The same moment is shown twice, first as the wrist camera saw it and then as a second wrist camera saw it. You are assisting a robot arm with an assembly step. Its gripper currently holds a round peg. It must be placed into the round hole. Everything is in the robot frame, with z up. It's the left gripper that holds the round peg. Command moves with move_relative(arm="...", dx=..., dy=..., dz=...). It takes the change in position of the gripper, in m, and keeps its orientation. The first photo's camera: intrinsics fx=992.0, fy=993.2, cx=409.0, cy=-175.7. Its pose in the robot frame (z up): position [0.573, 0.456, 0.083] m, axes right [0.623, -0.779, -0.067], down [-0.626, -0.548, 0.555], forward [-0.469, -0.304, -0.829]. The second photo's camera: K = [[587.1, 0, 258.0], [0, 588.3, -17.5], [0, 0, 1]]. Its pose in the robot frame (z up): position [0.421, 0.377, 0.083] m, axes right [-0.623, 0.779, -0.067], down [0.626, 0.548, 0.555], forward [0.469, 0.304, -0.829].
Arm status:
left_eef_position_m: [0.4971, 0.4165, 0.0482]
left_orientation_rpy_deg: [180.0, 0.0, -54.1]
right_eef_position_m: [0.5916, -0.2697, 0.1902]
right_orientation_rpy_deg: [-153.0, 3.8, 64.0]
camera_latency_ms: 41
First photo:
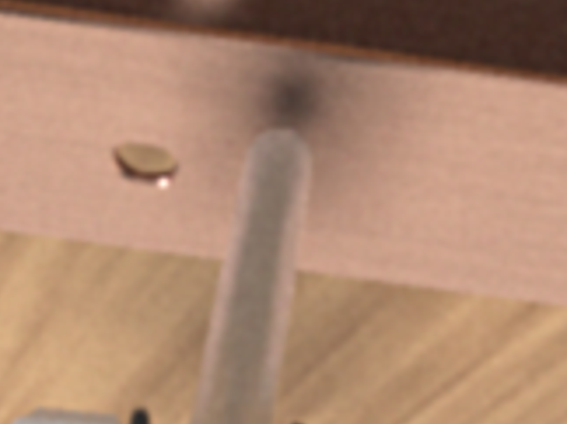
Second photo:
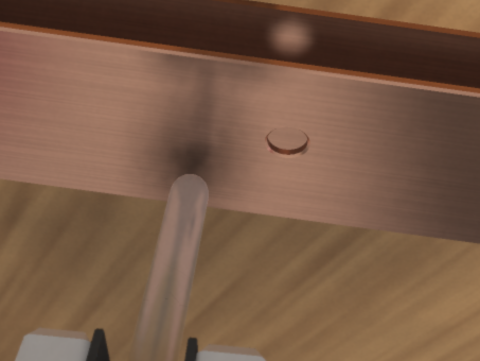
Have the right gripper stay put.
move_relative(arm="right", dx=0.0000, dy=0.0000, dz=0.0000)
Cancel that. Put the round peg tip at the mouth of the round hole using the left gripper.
move_relative(arm="left", dx=-0.0166, dy=0.0075, dz=-0.0019)
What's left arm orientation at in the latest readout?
[180.0, 0.0, -54.1]
